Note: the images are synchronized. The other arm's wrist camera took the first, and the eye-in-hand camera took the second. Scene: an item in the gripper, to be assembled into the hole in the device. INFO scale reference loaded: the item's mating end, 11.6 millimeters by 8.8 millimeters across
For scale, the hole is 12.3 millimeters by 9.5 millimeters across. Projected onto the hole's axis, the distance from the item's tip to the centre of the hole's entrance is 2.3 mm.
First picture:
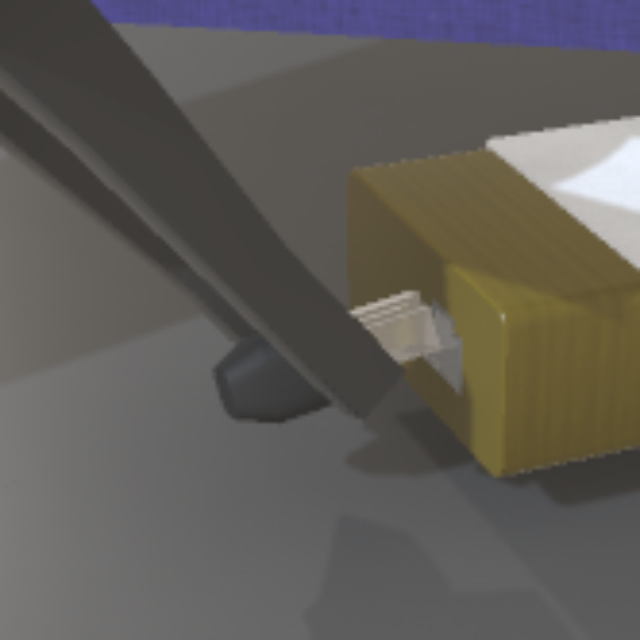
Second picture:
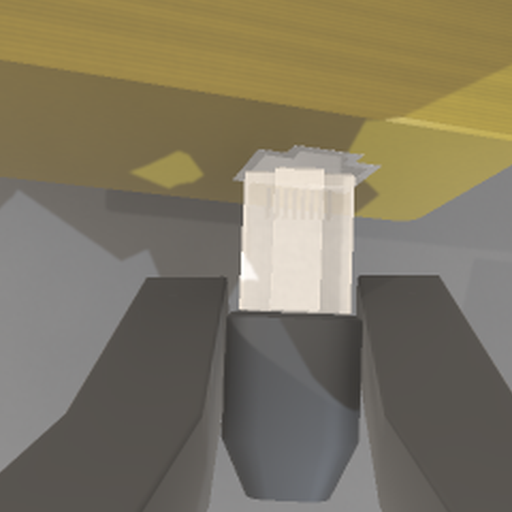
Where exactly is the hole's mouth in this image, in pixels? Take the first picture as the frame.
x=442, y=349
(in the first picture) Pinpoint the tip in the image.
x=424, y=325
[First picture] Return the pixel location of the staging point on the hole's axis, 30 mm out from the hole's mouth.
x=264, y=383
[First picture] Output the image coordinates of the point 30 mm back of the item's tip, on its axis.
x=249, y=385
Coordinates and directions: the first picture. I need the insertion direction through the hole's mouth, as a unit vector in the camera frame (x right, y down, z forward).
[0.90, -0.18, 0.40]
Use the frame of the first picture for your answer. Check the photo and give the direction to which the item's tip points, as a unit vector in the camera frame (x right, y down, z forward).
[0.89, -0.32, 0.32]
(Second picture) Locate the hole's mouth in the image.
x=305, y=172
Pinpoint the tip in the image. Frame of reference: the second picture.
x=299, y=178
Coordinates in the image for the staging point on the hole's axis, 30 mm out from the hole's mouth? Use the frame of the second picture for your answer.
x=308, y=436
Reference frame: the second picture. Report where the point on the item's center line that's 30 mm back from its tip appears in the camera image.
x=289, y=455
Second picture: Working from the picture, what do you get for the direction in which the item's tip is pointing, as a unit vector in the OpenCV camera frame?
[0.04, -1.00, 0.09]
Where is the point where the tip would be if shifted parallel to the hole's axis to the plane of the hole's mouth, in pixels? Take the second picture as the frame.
x=299, y=159
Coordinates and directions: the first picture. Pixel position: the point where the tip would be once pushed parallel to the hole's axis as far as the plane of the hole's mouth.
x=437, y=322
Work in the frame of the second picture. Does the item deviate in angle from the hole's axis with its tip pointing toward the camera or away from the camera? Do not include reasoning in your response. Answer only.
toward
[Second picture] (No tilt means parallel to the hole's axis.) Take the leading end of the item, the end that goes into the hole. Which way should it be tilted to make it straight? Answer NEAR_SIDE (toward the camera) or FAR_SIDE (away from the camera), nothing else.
FAR_SIDE
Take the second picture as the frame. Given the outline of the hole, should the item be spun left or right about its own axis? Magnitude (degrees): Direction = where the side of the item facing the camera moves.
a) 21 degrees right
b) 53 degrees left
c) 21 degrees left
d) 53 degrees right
a
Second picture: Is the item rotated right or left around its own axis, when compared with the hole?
left
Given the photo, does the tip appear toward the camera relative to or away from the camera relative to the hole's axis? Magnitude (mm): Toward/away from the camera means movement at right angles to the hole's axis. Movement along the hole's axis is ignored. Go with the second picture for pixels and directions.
toward, 4.2 mm
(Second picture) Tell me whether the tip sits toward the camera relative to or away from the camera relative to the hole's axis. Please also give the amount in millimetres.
toward, 4.2 mm
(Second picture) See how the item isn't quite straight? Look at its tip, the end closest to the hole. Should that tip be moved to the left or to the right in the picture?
Left
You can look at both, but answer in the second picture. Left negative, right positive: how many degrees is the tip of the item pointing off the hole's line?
3°
